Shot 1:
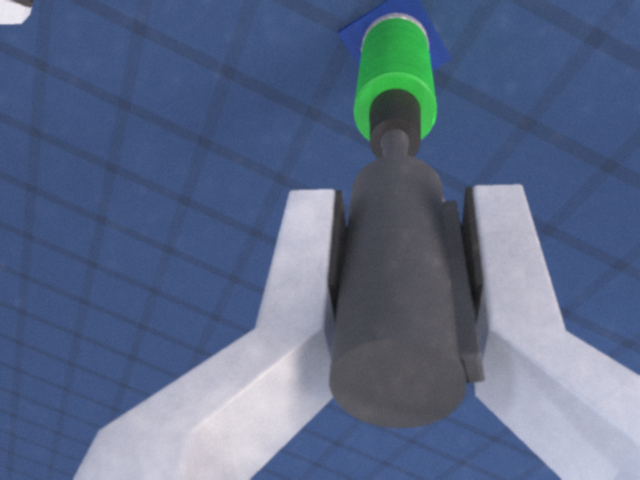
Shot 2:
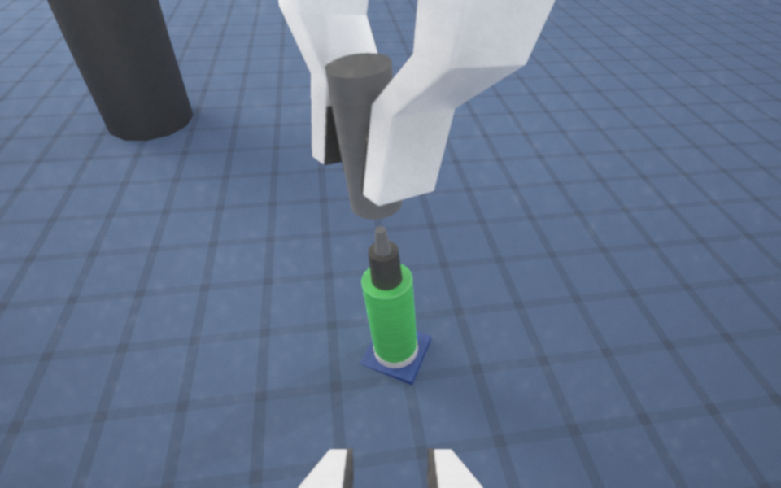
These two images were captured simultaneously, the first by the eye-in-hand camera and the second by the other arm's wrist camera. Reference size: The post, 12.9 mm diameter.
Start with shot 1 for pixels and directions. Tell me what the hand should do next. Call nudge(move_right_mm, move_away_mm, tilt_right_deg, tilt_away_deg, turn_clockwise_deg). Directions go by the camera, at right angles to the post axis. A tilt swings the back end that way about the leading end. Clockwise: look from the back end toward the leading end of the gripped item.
nudge(-0.3, -0.1, 0, 0, 0)
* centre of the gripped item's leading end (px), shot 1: (396, 194)
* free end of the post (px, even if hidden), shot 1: (395, 164)
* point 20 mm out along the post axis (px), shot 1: (395, 218)
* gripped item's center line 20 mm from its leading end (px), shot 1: (396, 257)
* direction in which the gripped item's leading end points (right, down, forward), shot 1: [0.10, -0.60, 0.80]
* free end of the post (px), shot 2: (380, 229)
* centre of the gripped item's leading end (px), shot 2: (376, 203)
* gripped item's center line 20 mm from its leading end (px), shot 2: (370, 152)
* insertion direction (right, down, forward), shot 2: [0.08, 0.73, 0.68]
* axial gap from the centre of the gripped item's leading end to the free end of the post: 11.6 mm
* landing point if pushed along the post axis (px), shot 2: (380, 229)
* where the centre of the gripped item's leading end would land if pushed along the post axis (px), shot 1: (396, 165)
